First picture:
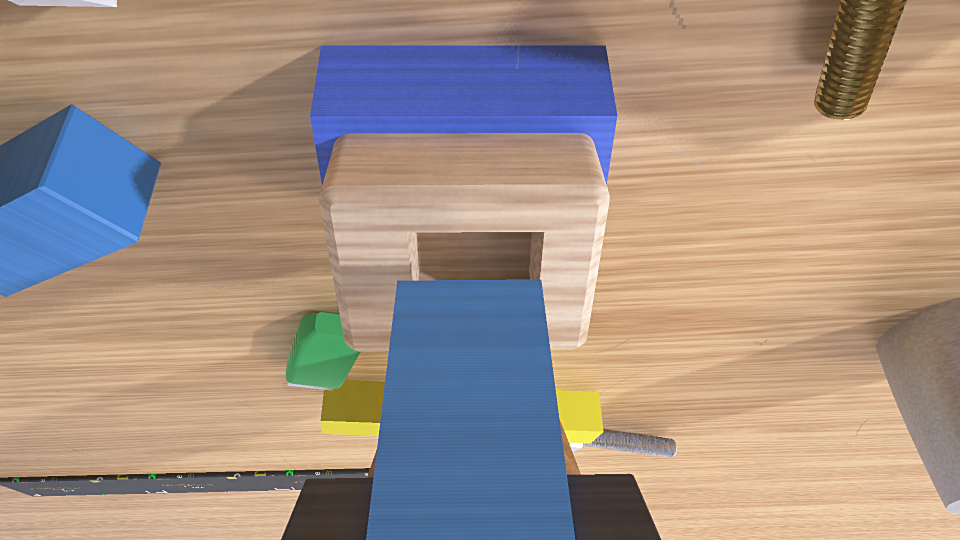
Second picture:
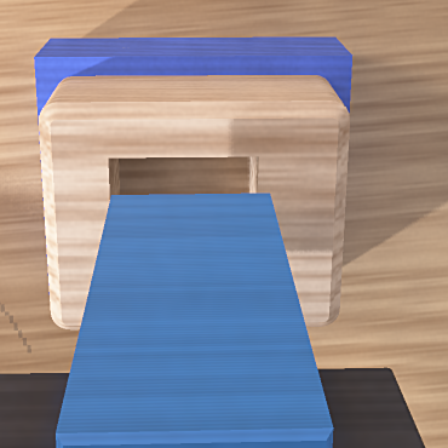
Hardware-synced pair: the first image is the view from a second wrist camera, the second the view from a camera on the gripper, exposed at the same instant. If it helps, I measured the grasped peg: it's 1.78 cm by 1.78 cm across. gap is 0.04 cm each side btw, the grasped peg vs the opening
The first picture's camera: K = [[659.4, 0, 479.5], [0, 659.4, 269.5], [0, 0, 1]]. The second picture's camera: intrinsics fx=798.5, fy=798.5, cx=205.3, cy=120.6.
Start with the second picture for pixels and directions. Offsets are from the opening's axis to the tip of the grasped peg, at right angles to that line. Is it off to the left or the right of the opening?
right
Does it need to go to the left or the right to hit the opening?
left
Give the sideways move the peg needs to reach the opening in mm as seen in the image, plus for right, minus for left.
-0.9 mm
